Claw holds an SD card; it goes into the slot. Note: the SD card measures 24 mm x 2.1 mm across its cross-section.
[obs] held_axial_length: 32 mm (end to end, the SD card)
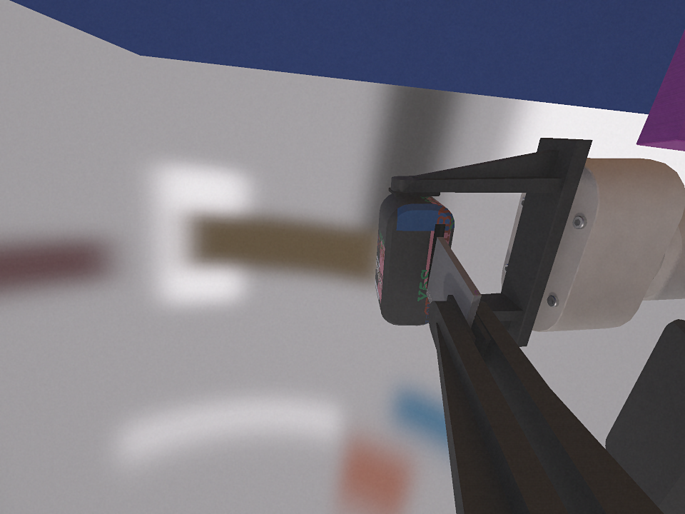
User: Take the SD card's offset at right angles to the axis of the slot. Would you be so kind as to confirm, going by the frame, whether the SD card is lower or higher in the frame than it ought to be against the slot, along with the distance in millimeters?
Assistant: Lower, 3 mm
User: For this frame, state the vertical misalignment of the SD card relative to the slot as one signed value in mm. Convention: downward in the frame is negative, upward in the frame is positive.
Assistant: -3 mm
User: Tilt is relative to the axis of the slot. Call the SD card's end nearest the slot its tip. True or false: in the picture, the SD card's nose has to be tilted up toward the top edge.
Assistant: False
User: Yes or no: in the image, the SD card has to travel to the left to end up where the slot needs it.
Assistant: No
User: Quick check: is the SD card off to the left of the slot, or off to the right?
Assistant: It's off to the left.
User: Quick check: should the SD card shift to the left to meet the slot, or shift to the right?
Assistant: It should shift to the right.
